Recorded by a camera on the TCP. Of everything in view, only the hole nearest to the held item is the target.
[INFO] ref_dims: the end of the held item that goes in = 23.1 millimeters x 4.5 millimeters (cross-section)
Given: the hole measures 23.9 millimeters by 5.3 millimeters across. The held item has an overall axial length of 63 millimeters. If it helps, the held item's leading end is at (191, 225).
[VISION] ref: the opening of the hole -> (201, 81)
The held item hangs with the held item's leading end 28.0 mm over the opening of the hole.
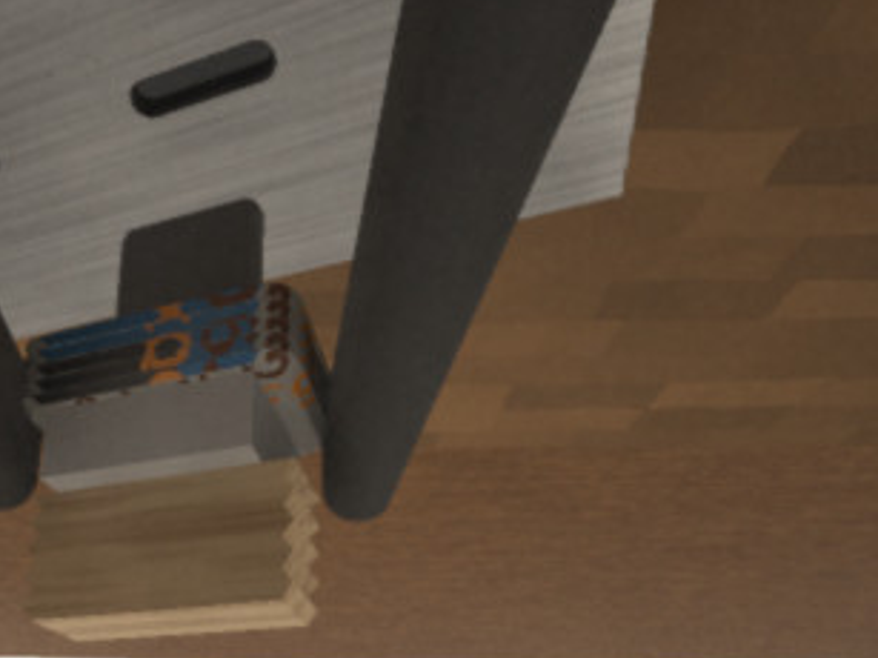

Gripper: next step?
It's lined up and straight, so guide it straight in.
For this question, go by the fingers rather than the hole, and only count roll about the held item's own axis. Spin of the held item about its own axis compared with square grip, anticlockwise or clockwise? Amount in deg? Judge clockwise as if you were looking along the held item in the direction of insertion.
anticlockwise, 20°
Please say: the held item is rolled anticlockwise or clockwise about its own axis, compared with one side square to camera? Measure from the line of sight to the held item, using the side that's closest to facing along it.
anticlockwise
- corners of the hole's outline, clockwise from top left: (128, 88), (265, 39), (275, 73), (143, 118)
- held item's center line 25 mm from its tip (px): (182, 370)
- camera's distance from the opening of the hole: 14.7 cm
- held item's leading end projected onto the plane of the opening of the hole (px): (200, 82)
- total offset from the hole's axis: 0.2 mm
